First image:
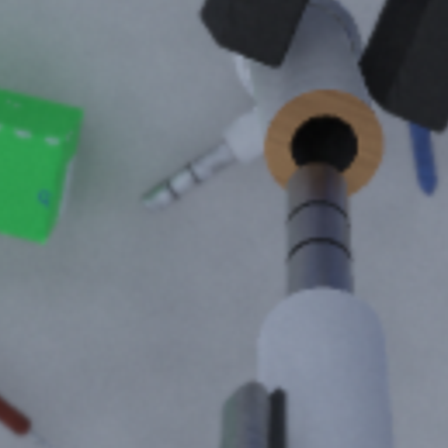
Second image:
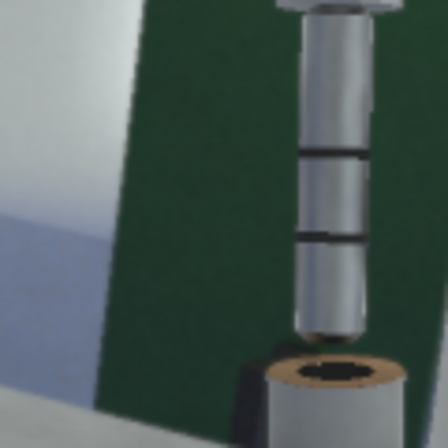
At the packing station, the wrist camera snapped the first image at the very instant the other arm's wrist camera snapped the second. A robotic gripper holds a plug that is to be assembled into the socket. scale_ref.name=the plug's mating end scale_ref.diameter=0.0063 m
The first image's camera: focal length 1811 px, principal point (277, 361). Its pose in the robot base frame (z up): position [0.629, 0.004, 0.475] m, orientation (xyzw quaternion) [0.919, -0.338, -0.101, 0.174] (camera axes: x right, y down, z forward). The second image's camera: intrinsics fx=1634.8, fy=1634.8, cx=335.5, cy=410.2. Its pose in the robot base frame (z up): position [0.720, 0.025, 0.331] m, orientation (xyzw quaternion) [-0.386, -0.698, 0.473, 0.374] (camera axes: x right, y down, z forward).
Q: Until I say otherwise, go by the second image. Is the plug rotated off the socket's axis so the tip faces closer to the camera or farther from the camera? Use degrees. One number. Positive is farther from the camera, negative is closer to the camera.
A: -7

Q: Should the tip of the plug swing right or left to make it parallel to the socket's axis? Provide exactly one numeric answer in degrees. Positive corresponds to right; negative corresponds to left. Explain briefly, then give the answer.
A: Tip at (329, 340)
20 mm back along its center line: (335, 120)
If it were straight, that would be at (329, 120)
The difference has a component of 5.6 px right
At about 11.16 px/mm, that's 5.6 / 11.16 = 0.5 mm
Its rear end leans asin(0.5 / 20) = 1° that way, so its tip points left
Answer: 1

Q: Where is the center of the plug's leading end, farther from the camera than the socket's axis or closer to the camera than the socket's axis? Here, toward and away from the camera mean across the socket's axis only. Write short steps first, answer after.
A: The second image: tip at (329, 340), socket at (336, 371)
The first image: tip at (316, 186), socket at (324, 146)
Let g be the gap along the axis, d the offset away from the second image's camera, and s the offset to the right in the second image
s ≈ -0.6 mm
In the second image it looks 2.8 mm out along the axis: 0.97 g + 0.24 d = 2.8
In the first image it looks 3.7 mm out along the axis: 0.36 g + 0.73 d - 0.58 s = 3.7
Solving: g = 2.0 mm, d = 3.6 mm
Answer: Farther
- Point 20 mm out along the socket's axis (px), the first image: (344, 220)
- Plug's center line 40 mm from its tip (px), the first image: (324, 404)
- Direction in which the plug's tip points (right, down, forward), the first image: [0.00, -0.55, 0.84]
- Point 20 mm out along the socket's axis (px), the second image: (336, 148)
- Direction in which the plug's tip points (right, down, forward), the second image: [-0.02, 0.99, 0.14]
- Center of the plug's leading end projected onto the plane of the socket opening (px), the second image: (329, 362)
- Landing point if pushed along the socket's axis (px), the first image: (314, 178)
